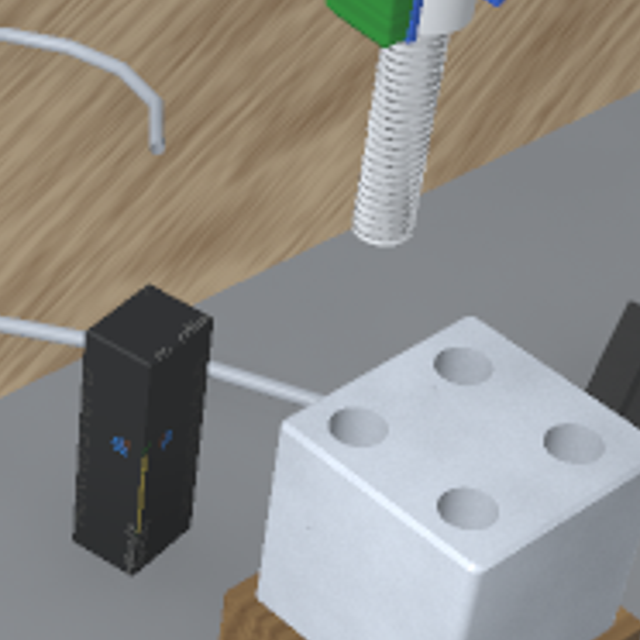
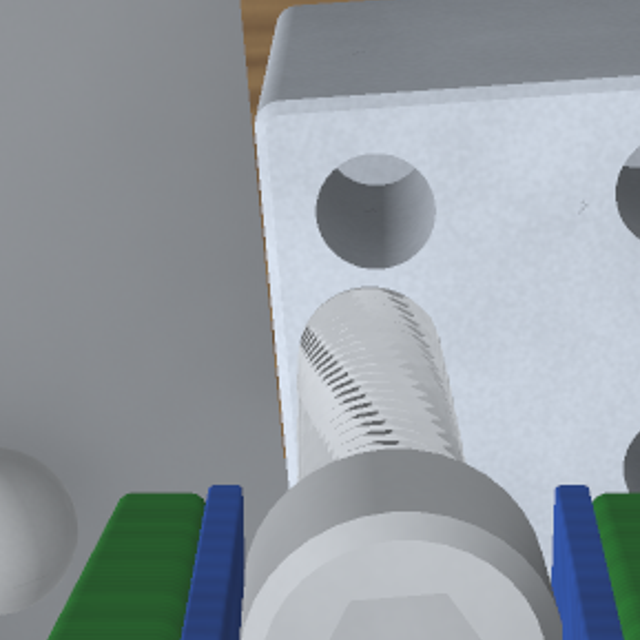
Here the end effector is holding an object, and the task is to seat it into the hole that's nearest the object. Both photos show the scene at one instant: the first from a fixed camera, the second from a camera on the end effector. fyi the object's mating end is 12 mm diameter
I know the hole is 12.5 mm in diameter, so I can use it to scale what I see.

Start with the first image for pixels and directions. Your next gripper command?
Swing the object's tail end 3° to the near side, pivoting on its tip. Shift the object 2 mm right and 1 mm to the near side. Then push it straight in.
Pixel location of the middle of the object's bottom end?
(382, 230)
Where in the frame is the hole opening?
(358, 427)
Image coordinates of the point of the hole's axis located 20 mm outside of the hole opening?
(371, 352)
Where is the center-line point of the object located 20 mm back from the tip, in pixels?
(397, 138)
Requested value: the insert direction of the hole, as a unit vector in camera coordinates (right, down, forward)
[0.01, 0.64, 0.76]
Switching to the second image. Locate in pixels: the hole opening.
(375, 211)
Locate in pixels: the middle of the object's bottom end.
(369, 352)
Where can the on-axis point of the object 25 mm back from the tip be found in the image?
(381, 463)
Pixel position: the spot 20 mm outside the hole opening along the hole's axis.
(375, 271)
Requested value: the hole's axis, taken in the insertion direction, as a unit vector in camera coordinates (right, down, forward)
[0.00, -0.38, 0.92]
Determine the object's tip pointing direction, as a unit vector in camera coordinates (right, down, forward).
[-0.04, -0.35, 0.94]
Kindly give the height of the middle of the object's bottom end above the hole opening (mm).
49 mm
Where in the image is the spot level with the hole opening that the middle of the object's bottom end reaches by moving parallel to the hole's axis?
(370, 189)
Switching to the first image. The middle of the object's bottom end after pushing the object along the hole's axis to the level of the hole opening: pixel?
(348, 421)
